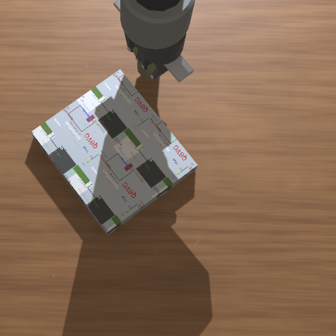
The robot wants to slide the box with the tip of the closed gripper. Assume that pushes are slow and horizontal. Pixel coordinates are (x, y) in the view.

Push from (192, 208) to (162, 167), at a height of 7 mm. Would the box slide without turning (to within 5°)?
No

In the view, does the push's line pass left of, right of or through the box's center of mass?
Right of it

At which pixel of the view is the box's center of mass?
(113, 151)
